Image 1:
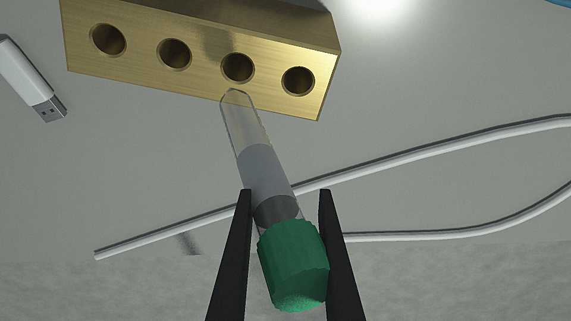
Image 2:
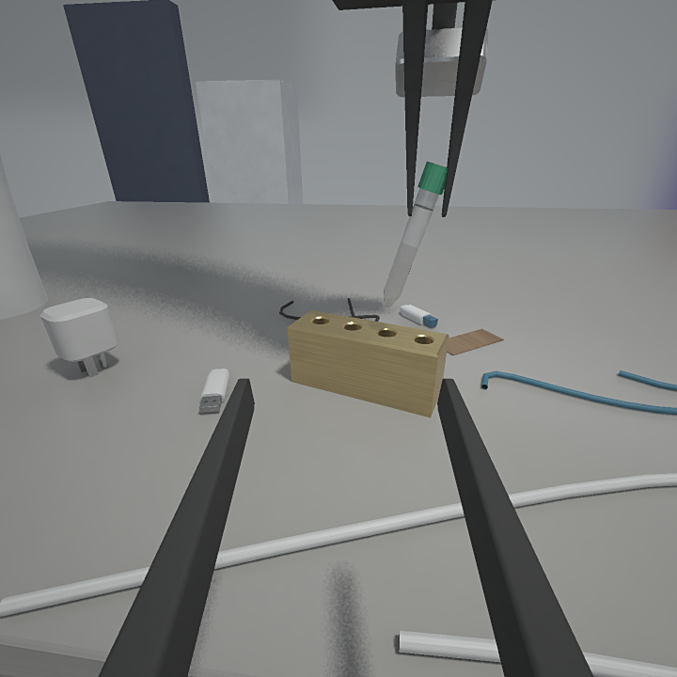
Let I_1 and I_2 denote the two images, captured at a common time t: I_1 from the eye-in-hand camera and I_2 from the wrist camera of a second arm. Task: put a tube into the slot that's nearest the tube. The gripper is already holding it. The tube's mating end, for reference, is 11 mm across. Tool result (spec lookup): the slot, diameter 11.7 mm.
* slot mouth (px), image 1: [237, 68]
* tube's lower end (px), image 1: [230, 91]
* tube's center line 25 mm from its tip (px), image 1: [244, 128]
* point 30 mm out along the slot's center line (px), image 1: [228, 109]
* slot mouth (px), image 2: [386, 332]
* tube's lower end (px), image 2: [386, 307]
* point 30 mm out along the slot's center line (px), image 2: [389, 288]
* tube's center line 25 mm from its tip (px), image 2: [400, 270]
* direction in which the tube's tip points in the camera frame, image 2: [-0.27, 0.83, 0.49]
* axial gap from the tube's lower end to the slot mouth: 17.7 mm
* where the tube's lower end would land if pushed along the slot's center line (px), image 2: [385, 332]
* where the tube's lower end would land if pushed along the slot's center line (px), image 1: [235, 68]

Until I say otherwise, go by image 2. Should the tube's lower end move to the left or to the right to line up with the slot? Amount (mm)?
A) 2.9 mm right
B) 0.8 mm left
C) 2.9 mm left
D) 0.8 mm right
D

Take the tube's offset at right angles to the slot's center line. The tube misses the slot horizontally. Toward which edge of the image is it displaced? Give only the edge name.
left

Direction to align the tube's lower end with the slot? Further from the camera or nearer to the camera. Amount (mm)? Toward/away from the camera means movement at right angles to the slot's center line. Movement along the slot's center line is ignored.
0.1 mm nearer

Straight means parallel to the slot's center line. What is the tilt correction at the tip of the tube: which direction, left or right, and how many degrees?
Right, 16°

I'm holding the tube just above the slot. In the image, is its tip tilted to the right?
No
